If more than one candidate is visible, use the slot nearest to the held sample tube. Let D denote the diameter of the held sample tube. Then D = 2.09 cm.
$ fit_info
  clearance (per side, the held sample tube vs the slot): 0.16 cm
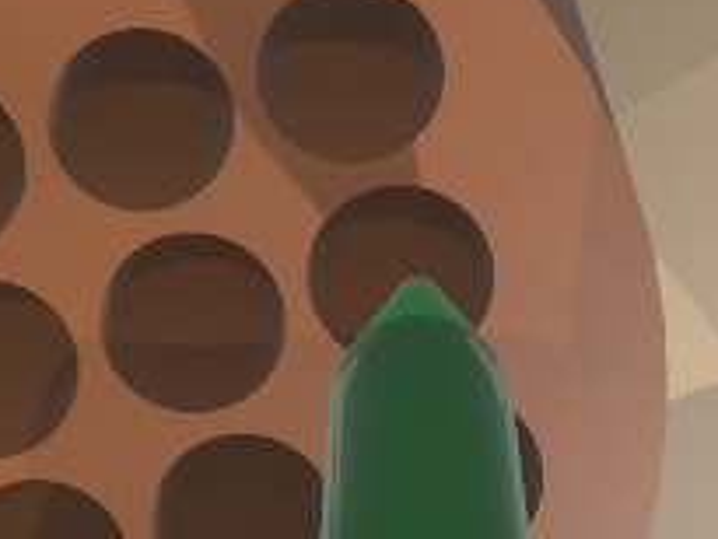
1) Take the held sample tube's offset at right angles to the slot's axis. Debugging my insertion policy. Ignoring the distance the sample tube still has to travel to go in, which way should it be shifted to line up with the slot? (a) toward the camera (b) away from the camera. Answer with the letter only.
a

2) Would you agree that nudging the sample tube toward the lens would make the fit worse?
No

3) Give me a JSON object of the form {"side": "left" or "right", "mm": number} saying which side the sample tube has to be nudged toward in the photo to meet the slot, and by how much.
{"side": "left", "mm": 2.1}

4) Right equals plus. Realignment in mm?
-2.1 mm

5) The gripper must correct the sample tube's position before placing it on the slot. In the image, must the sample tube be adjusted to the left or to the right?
To the left
